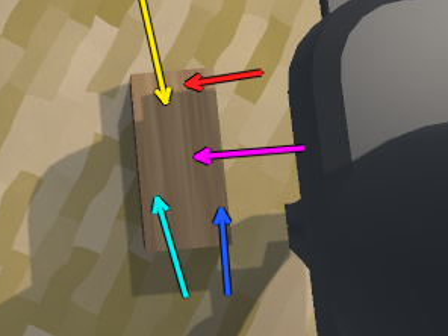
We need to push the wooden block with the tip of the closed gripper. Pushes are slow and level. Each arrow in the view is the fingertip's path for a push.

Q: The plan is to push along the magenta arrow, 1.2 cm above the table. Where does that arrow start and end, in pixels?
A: From (302, 148) to (196, 156)

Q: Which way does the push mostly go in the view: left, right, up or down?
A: left

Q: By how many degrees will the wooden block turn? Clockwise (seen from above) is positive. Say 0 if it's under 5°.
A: 0
